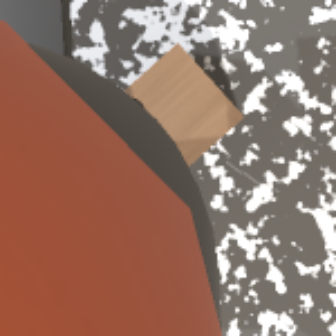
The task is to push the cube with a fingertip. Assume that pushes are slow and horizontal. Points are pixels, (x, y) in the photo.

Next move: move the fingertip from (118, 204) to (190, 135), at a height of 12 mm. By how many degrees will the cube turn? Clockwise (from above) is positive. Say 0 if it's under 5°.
-51
